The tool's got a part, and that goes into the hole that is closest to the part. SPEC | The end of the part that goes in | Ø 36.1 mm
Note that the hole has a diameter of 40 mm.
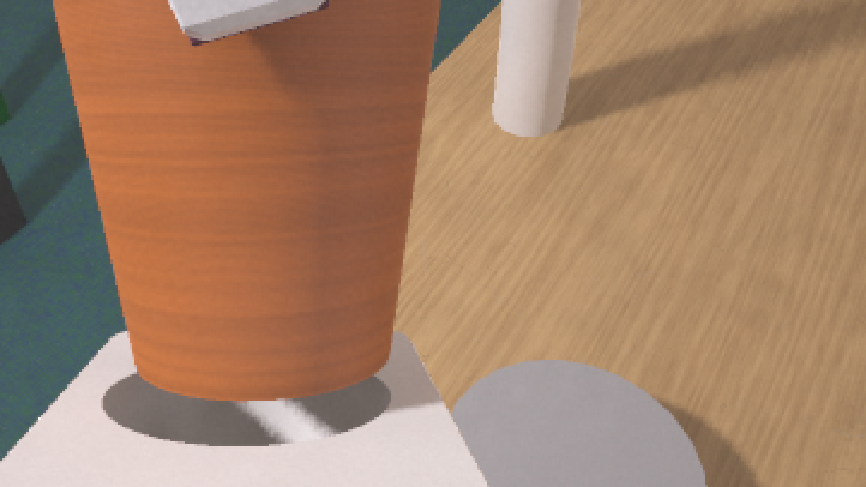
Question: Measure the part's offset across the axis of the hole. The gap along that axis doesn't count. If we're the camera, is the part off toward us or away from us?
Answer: away from us
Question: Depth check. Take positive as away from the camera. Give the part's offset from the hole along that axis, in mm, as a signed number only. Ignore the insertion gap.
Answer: +3
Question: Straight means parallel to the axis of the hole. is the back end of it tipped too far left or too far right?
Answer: left
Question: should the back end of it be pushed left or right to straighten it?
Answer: right
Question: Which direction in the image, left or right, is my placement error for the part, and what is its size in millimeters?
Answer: Right, 2 mm
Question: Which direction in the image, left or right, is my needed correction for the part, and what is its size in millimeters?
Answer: Left, 2 mm
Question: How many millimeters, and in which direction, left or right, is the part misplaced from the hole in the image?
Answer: 2 mm, right
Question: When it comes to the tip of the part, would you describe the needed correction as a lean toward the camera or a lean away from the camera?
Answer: Toward
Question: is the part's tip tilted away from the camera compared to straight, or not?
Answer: yes
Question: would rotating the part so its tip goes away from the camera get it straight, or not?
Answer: no
